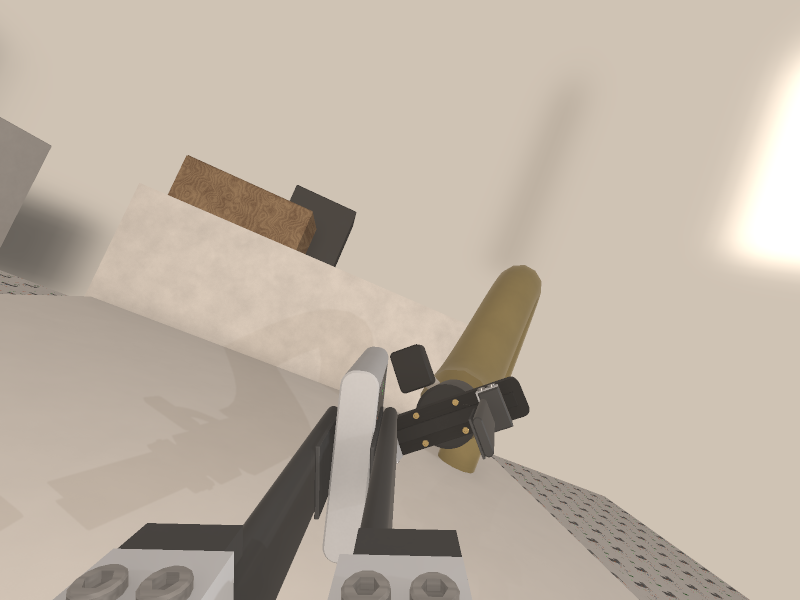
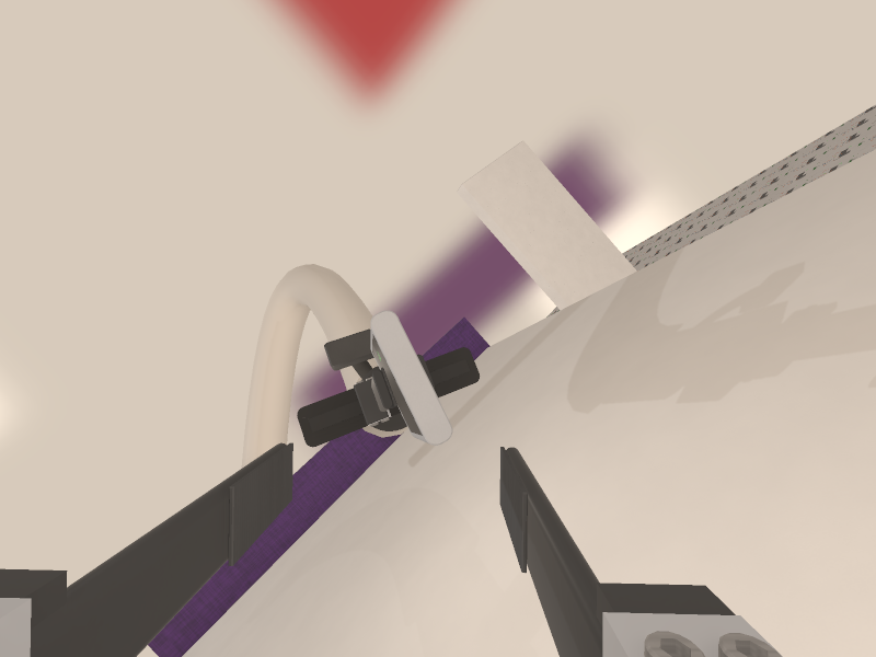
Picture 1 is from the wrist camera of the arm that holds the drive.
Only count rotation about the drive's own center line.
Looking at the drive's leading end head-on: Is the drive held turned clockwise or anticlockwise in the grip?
anticlockwise

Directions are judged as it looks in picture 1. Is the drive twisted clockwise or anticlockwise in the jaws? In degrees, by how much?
clockwise, 5°

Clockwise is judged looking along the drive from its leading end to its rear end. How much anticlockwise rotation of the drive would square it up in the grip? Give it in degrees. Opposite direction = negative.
-5
